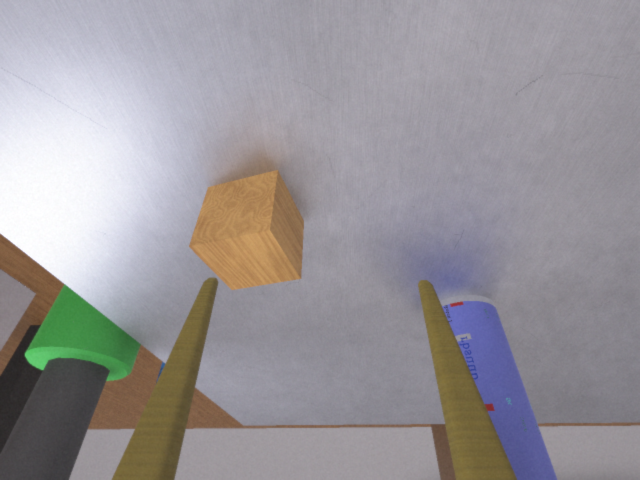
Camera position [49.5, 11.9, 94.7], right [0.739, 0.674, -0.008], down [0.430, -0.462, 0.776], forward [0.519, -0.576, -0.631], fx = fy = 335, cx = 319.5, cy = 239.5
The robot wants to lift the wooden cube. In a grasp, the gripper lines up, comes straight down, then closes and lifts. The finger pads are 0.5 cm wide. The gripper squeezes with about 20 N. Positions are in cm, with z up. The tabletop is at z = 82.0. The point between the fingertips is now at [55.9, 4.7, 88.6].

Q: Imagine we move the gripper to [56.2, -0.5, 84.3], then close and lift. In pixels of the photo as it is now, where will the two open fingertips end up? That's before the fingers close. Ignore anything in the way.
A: [190, 250] and [322, 252]

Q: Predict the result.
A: It's held firmly, and lifts cleanly.

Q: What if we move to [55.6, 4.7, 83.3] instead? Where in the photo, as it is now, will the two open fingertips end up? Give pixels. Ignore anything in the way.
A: [235, 173] and [392, 175]

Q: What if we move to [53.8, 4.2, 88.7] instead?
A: [148, 262] and [366, 264]
